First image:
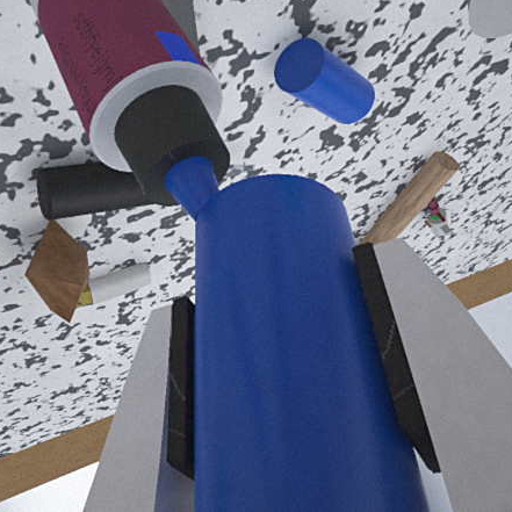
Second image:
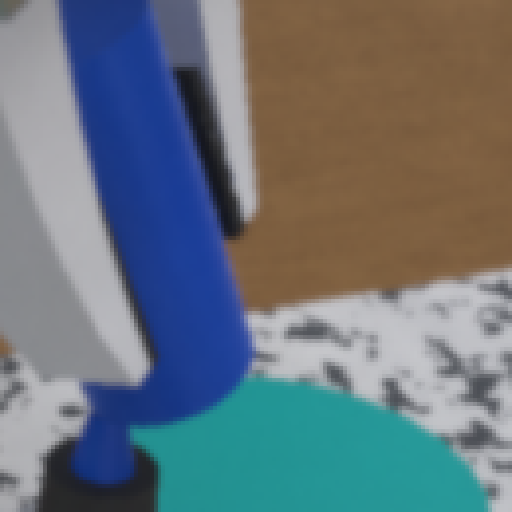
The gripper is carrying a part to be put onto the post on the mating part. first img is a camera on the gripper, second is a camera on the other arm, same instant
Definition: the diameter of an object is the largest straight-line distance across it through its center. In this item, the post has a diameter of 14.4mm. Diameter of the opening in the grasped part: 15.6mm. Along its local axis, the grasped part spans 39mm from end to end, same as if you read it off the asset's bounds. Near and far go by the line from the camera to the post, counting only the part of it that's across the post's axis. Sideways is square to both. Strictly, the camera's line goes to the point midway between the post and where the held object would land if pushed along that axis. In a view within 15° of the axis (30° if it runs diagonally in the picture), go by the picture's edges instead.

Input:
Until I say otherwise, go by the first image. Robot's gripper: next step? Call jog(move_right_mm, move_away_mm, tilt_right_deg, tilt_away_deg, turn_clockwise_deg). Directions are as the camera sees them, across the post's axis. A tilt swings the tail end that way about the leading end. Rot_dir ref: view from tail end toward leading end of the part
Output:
jog(-5.8, -3.5, 19, 17, 0)
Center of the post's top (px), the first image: (210, 214)
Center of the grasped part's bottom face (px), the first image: (269, 227)
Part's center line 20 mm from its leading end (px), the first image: (288, 372)
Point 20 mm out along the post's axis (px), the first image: (287, 352)
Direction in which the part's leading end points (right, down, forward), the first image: [0.05, -0.71, 0.71]
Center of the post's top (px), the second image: (109, 410)
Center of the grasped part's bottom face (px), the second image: (169, 370)
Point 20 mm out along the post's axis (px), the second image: (130, 239)
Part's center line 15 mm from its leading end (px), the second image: (127, 255)
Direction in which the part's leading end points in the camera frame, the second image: [0.27, 0.65, 0.71]
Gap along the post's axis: 4.2 mm
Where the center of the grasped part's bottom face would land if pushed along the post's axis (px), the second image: (164, 403)
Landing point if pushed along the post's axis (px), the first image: (254, 203)

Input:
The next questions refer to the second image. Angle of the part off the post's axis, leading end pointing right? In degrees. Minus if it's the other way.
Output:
23.6

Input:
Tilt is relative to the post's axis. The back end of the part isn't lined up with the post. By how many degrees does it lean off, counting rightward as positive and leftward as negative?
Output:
-23.6°

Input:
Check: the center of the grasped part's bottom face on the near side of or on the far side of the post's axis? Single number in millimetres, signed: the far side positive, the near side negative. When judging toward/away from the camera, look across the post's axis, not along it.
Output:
3.2
